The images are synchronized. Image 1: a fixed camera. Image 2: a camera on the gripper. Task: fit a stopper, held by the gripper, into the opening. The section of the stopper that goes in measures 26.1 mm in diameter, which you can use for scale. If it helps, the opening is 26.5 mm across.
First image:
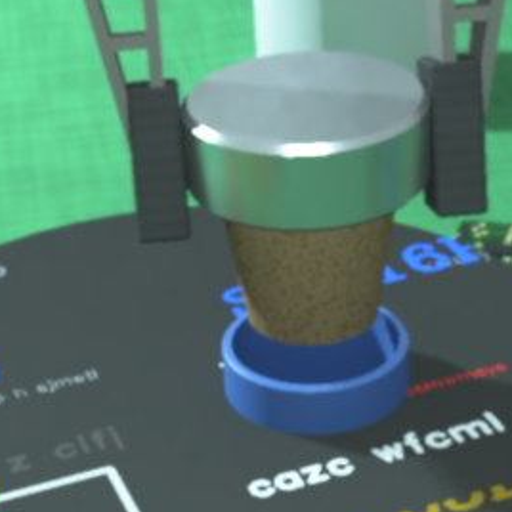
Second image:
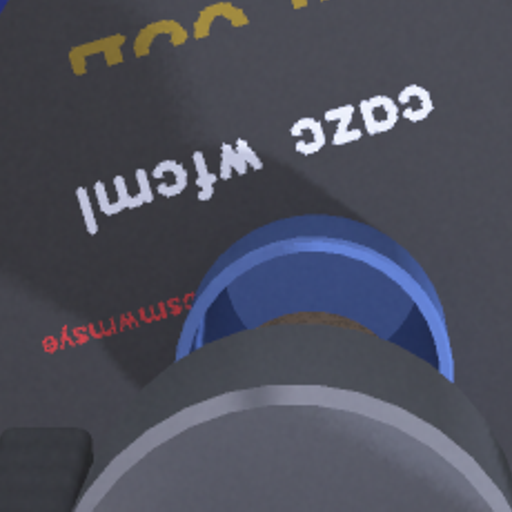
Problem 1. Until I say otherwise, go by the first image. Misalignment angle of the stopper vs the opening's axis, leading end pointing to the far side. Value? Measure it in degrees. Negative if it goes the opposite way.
0

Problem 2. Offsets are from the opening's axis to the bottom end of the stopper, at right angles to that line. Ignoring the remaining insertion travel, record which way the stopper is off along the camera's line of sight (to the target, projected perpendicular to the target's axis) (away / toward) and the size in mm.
Away, 2 mm

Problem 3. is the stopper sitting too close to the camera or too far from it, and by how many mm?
too far from the camera, 2 mm
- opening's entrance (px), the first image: (314, 339)
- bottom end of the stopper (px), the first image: (313, 311)
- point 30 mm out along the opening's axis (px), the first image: (307, 166)
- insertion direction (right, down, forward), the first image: [0.07, 0.86, 0.51]
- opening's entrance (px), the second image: (313, 378)
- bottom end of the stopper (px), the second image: (311, 413)
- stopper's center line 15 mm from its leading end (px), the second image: (305, 490)
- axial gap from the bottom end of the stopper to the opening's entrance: 4 mm
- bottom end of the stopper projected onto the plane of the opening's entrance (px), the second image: (313, 395)
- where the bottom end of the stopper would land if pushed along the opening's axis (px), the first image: (314, 333)

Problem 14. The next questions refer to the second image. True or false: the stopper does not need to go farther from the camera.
True
